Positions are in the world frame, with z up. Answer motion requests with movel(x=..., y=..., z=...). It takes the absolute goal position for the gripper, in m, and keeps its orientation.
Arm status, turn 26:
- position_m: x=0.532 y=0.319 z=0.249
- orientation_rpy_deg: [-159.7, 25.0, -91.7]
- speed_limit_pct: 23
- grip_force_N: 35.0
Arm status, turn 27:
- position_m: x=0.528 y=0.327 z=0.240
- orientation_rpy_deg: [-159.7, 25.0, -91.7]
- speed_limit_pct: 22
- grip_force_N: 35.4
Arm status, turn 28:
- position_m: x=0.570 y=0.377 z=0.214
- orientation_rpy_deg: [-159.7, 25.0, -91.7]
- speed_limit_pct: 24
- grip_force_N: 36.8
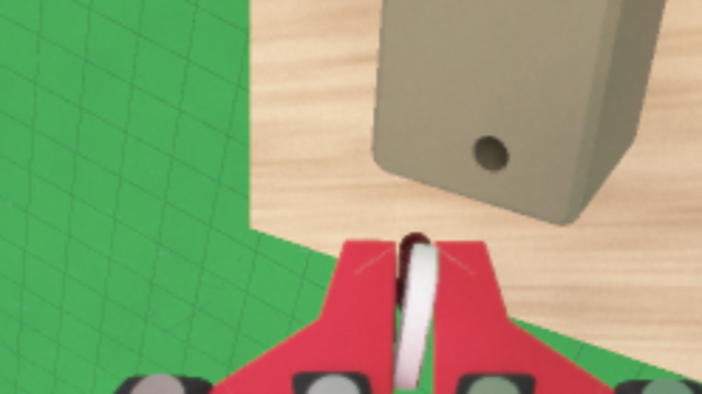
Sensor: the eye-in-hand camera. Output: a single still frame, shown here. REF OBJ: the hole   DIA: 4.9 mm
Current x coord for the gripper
0.570 m
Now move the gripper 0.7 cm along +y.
movel(x=0.570, y=0.384, z=0.214)
